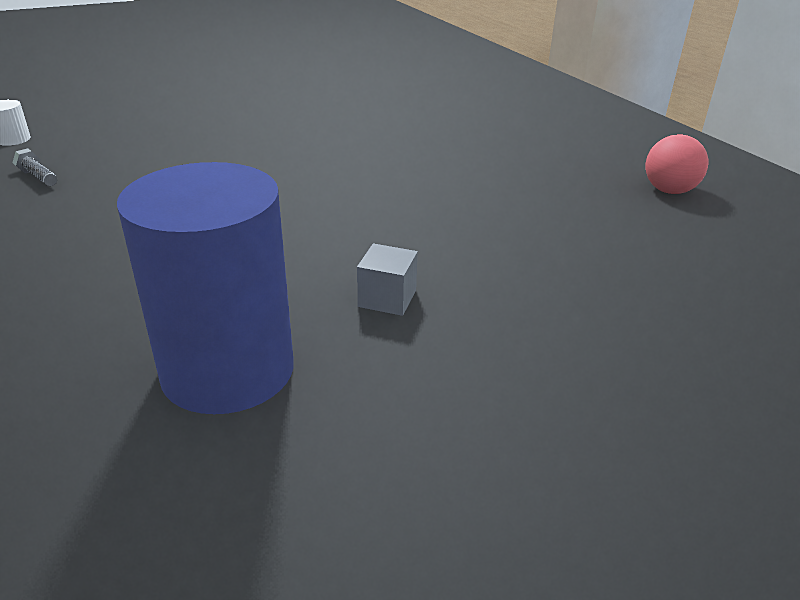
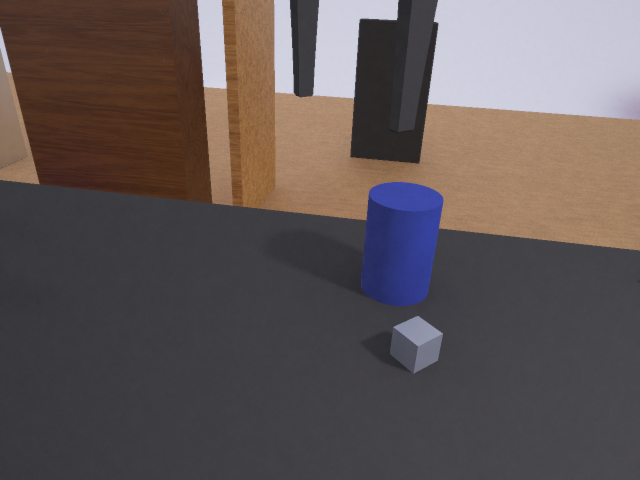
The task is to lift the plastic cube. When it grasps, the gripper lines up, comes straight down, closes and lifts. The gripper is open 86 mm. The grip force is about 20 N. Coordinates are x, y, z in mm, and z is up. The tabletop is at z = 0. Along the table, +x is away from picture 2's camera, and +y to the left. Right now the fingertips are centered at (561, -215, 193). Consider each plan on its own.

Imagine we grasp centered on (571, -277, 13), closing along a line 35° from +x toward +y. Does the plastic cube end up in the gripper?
Yes

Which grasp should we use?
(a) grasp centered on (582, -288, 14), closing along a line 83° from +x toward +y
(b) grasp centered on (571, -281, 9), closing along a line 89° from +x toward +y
(b)

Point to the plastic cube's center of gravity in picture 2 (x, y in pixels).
(415, 343)

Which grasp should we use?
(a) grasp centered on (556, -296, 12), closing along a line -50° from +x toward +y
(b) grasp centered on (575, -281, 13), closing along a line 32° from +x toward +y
(b)

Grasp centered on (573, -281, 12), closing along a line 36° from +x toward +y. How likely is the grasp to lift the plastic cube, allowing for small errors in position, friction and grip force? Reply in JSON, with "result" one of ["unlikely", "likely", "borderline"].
{"result": "likely"}

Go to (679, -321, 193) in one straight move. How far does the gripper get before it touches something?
All the way

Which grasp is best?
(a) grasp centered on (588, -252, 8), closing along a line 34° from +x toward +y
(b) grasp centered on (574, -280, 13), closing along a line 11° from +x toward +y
(b)

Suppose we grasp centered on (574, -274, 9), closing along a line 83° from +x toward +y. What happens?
It's held firmly, and lifts cleanly.
